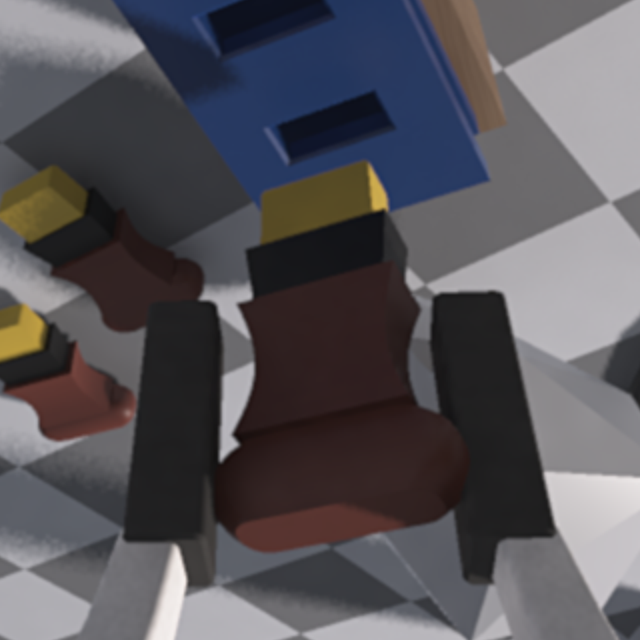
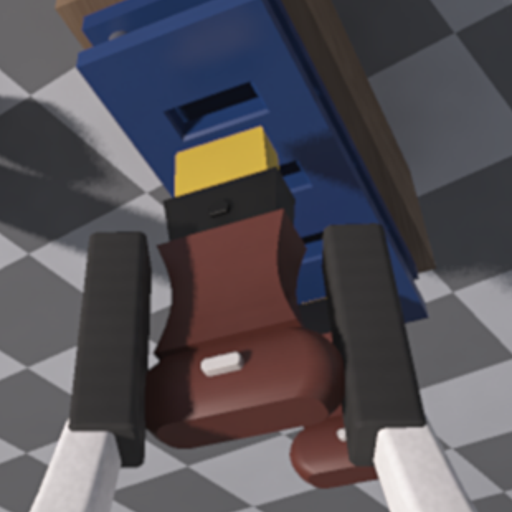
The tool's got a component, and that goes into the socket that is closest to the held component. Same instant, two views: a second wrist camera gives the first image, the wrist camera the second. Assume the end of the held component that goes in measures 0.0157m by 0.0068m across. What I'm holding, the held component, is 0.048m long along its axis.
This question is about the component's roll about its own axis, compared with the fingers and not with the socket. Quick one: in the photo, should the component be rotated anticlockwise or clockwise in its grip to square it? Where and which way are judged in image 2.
It should be rotated clockwise in its grip.
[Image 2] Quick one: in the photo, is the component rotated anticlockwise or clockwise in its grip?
It's rotated anticlockwise in its grip.
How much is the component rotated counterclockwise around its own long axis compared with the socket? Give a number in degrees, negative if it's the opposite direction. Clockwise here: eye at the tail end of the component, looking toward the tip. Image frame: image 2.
-1.0
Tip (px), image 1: (323, 190)
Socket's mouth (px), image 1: (329, 129)
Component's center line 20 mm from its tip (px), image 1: (328, 307)
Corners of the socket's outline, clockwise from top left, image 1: (268, 130), (372, 93), (391, 128), (289, 162)
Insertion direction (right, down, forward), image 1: [0.04, -0.65, 0.76]
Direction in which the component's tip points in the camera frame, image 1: [0.04, -0.65, 0.76]
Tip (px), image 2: (226, 152)
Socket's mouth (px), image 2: (216, 111)
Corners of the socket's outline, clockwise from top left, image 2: (166, 112), (250, 83), (266, 111), (184, 138)
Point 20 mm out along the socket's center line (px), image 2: (219, 196)
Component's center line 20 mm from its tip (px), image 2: (231, 247)
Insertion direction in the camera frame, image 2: [0.04, -0.65, 0.76]
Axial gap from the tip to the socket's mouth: 11 mm
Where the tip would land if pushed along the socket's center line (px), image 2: (224, 106)
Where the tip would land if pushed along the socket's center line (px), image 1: (320, 135)
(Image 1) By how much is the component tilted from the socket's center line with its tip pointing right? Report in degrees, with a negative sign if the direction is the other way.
0.3
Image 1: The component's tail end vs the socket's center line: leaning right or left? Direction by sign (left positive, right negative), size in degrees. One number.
0.3
